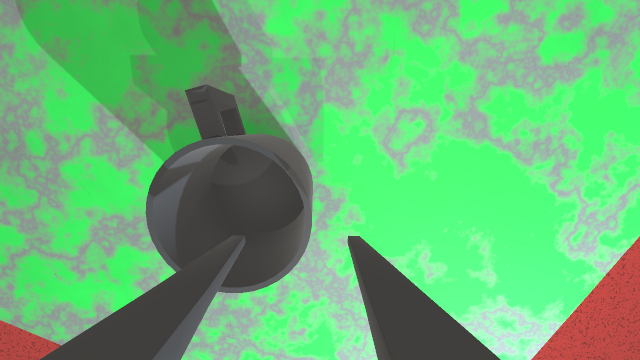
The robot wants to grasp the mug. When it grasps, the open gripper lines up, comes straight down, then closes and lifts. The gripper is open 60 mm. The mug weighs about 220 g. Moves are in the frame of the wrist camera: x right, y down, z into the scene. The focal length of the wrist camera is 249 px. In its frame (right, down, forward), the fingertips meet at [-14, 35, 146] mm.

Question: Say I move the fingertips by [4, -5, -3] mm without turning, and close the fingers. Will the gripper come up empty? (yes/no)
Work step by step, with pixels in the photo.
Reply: Open fingertips: [250, 231] and [355, 231]
Their height above the table: 71 mm
Way in: clear.
The fingers overlap it by 9 mm from their tips.
Width at the pads: 4 mm
Once gripped, the pads press on it head-on.
Weight: about 220 g
Center of mass: [249, 189], 45 mm horizontally from the middle of where it's gripped
The pads can hold that.
Answer: no

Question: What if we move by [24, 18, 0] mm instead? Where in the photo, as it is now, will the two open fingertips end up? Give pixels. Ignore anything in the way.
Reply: [285, 269] and [387, 269]

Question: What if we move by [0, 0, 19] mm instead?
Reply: [253, 232] and [344, 232]

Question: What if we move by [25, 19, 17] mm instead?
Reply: [291, 262] and [383, 262]

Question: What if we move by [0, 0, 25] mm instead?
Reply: [256, 230] and [343, 230]

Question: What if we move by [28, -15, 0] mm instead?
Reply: [293, 214] and [395, 214]

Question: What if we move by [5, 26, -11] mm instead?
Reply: [248, 293] and [360, 293]

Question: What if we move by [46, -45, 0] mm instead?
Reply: [323, 162] and [425, 163]
